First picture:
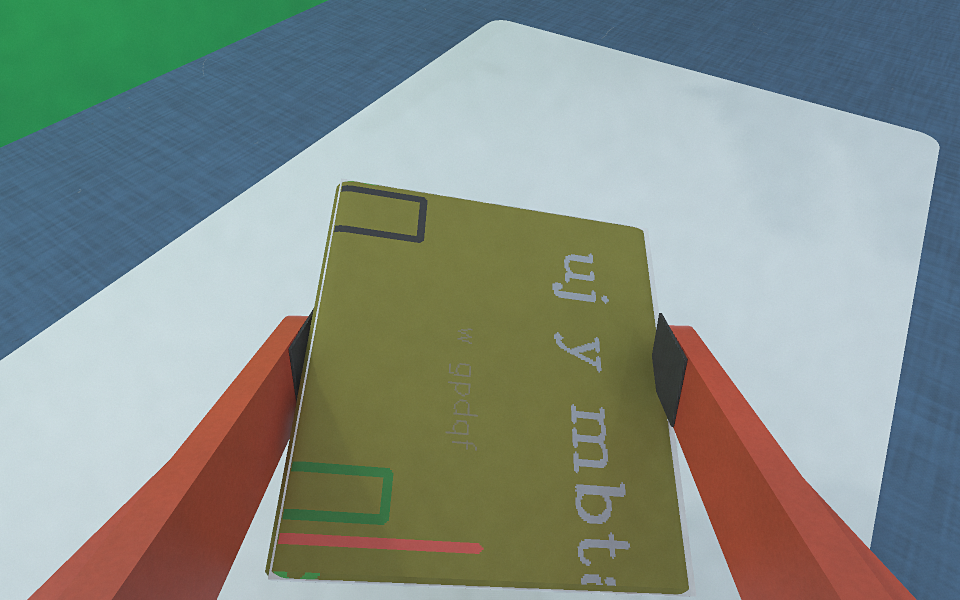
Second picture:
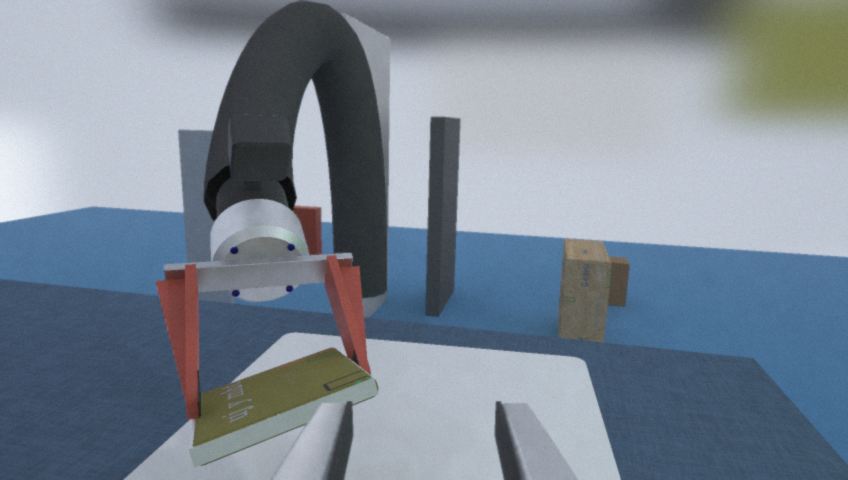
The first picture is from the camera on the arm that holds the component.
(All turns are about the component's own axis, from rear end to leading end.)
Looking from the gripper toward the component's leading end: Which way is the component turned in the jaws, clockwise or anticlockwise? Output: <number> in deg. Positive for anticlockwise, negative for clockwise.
-12.7

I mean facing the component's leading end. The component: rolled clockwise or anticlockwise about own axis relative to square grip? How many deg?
12.7 degrees anticlockwise

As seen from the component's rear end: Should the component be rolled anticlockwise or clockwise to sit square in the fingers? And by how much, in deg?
12.7 degrees anticlockwise

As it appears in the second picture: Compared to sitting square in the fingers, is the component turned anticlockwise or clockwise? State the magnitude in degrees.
12.7 degrees anticlockwise
